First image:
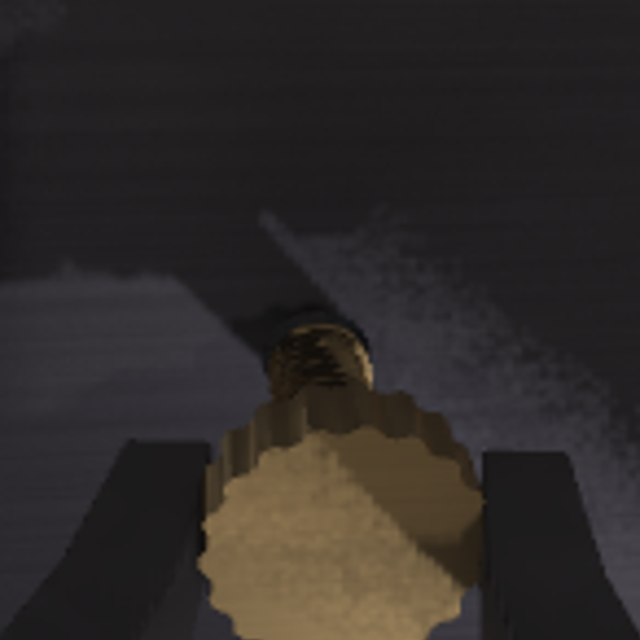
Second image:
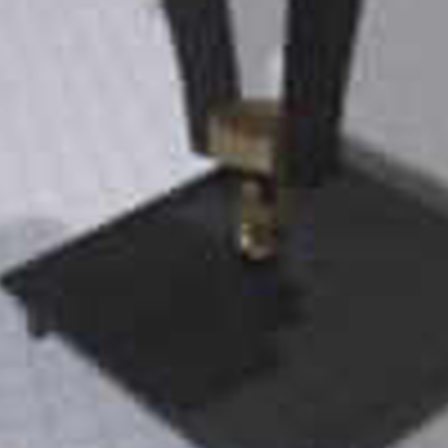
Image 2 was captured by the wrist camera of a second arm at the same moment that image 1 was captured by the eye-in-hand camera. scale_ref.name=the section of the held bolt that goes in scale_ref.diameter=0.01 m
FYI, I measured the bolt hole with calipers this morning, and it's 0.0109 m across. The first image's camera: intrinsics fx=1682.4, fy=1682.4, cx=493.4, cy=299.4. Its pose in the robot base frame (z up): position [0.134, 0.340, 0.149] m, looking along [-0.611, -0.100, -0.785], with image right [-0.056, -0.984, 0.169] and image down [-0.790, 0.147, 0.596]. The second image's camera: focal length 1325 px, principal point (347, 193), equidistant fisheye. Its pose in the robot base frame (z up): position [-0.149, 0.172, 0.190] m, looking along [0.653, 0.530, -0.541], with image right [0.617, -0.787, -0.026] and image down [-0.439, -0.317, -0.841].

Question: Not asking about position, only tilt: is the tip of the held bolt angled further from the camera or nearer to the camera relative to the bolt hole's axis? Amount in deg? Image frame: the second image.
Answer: nearer, 6 deg

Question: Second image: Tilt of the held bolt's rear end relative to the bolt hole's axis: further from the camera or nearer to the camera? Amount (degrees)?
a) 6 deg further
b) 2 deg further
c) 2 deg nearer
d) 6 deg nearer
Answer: a

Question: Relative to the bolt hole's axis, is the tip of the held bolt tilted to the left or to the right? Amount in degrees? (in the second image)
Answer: left, 7 deg
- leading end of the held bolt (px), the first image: (318, 364)
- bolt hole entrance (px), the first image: (315, 355)
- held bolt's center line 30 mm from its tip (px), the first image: (345, 543)
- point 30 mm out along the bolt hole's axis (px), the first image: (345, 572)
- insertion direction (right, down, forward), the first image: [-0.17, -0.60, 0.79]
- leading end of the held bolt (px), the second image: (259, 245)
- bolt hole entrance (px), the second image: (257, 256)
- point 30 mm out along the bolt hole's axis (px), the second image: (248, 141)
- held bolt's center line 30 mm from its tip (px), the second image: (266, 122)
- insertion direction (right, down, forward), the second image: [0.03, 0.84, 0.54]
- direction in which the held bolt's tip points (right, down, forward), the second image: [-0.08, 0.90, 0.43]
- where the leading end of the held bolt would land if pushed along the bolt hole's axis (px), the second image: (260, 254)
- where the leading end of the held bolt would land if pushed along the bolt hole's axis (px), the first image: (315, 348)
